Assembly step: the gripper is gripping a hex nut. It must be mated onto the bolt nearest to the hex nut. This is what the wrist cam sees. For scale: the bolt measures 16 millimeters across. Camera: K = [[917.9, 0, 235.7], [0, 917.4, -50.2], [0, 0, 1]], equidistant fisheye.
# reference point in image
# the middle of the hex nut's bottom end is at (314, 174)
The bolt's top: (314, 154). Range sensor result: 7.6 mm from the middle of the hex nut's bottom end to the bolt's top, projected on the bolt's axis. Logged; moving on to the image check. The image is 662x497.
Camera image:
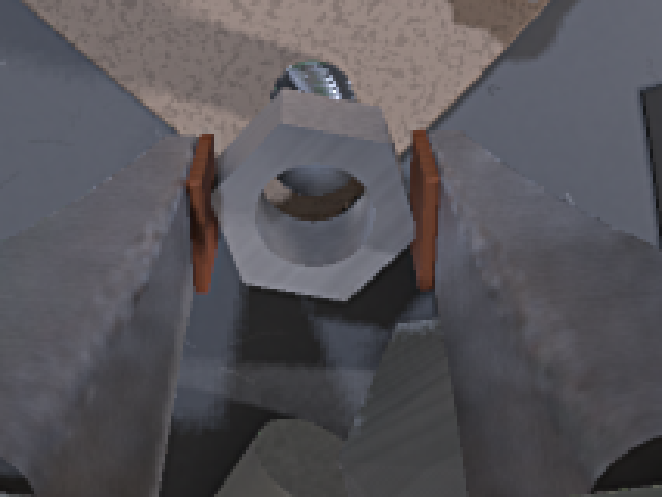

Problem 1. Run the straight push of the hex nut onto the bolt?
Yes. It's lined up and straight, so slide it straight on.

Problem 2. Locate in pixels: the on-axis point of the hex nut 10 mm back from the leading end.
(314, 204)

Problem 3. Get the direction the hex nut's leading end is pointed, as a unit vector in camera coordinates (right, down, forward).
[0.07, -0.20, 0.98]

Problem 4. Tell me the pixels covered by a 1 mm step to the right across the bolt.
6.3

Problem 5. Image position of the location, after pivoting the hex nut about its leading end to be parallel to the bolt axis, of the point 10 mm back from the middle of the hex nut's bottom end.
(314, 204)

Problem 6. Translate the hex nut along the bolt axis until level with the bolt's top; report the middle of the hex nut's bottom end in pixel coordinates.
(314, 153)
